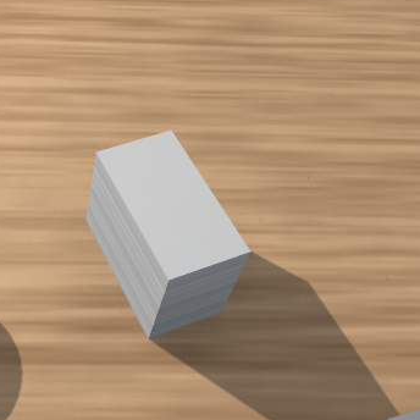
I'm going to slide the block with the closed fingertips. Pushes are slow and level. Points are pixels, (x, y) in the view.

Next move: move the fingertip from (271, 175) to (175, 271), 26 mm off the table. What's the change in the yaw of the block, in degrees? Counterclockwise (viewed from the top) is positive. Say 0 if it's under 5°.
-26
